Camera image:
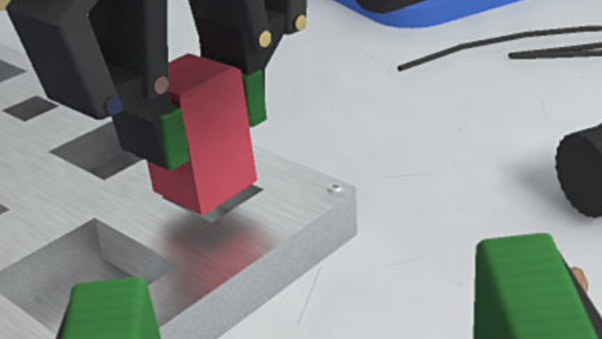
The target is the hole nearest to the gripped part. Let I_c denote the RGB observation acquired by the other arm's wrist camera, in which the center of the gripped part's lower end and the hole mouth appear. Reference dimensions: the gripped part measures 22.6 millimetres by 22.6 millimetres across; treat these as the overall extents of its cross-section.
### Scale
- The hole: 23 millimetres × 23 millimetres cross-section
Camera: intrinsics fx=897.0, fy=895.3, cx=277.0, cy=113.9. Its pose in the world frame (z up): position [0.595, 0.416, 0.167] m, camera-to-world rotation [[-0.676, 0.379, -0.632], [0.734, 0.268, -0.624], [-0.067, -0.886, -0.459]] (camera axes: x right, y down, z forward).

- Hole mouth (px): (212, 193)
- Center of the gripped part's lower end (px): (205, 189)
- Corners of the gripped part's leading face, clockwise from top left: (159, 194), (208, 165), (252, 184), (202, 215)
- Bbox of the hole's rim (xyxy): [161, 167, 264, 222]
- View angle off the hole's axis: 58.0°
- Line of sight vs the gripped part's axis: 58.7°
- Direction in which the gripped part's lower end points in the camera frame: [0.12, 0.88, 0.46]
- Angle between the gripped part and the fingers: 2.4°
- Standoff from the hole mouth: 6.9 mm
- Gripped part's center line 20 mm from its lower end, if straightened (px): (198, 131)
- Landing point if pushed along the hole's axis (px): (208, 208)
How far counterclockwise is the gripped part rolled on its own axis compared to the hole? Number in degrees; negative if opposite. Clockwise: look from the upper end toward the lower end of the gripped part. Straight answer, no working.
-1.7
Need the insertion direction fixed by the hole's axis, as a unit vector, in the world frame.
[0.00, 0.00, -1.00]
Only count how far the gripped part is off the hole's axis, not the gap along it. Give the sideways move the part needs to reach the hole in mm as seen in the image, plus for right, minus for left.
+2.0 mm
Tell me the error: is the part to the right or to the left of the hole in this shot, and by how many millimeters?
To the left, 2.0 millimeters
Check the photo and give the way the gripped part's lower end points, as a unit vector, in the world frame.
[-0.04, 0.04, -1.00]
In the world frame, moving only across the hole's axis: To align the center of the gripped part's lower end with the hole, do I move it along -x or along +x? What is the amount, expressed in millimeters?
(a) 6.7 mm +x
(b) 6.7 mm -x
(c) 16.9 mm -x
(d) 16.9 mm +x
b
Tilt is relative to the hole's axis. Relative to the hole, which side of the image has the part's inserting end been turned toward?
Right
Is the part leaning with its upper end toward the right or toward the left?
Its upper end is leaning toward the left.
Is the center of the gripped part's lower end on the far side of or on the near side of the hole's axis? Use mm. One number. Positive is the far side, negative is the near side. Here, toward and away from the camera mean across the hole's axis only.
-8.1
